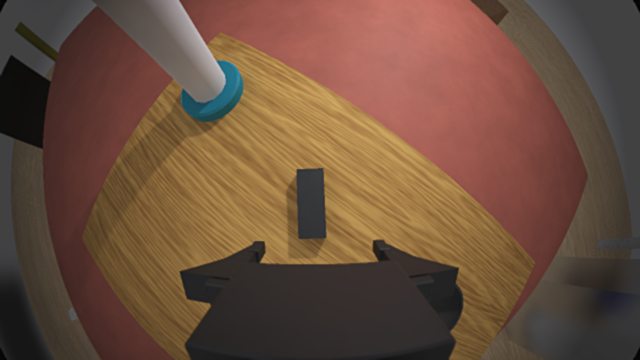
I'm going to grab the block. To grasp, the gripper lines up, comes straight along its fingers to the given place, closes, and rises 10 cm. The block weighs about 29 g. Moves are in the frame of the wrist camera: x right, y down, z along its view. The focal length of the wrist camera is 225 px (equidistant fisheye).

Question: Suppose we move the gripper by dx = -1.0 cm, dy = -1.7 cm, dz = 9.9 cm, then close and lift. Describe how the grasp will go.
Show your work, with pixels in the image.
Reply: Open fingertips: [277, 205] and [343, 204]
Their height above the table: 0.6 cm
Way in: clear.
The fingers overlap it by 1.0 cm from their tips.
Width at the pads: 2.8 cm
Once gripped, the pads press on it head-on.
Weight: about 29 g
Center of mass: [311, 203]
The pads can hold that.
Answer: It's held firmly, and lifts cleanly.

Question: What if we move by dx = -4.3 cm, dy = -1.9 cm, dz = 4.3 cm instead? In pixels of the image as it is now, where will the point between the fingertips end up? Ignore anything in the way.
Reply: [268, 210]

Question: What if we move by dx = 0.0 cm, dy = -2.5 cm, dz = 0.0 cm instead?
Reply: [318, 209]

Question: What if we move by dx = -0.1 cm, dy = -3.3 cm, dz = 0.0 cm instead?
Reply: [318, 196]

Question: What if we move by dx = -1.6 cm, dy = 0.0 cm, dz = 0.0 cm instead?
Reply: [294, 247]

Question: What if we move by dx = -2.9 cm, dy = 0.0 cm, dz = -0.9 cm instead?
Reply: [272, 250]

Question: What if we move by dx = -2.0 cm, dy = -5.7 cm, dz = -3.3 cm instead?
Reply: [278, 154]

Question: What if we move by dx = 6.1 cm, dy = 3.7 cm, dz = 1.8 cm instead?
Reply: [396, 281]
